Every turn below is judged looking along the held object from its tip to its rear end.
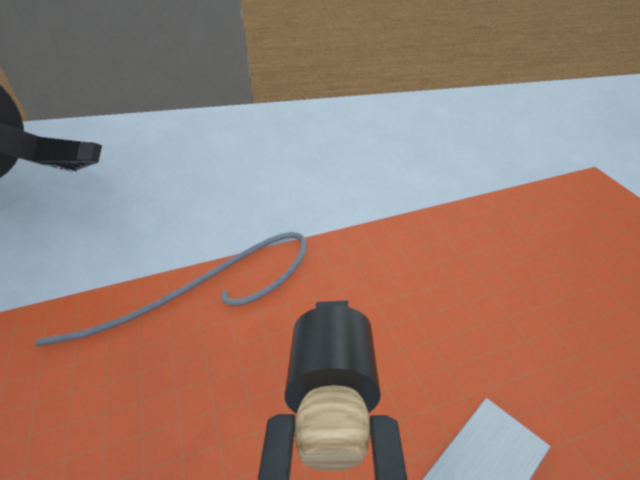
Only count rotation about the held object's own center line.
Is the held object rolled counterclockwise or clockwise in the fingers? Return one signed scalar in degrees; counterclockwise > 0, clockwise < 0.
-4.1

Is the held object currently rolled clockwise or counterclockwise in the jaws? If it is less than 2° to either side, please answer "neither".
clockwise

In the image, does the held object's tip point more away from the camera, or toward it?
away
